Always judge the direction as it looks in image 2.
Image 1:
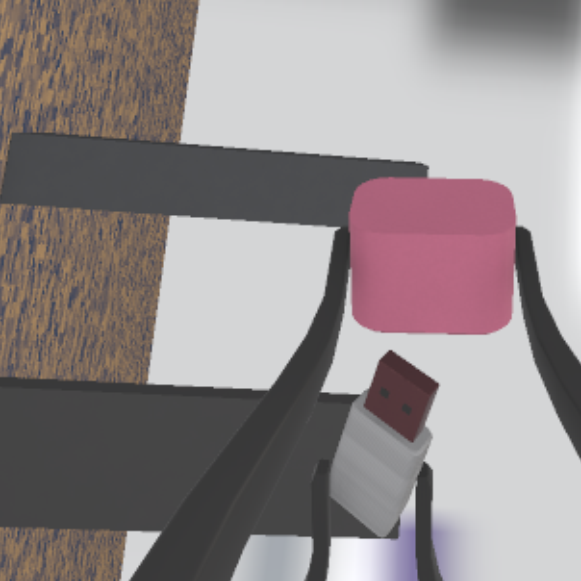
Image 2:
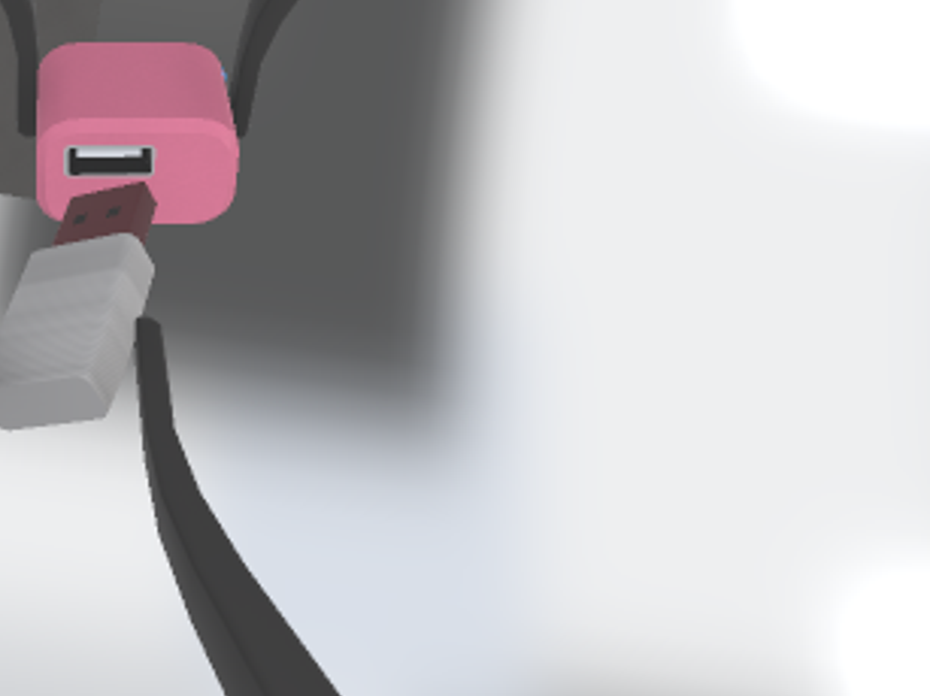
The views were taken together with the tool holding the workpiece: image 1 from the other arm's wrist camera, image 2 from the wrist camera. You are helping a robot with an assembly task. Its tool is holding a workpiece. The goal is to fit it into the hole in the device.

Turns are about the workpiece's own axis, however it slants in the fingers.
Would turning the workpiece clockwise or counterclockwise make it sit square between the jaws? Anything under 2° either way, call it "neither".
Clockwise

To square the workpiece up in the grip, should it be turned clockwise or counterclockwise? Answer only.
Clockwise
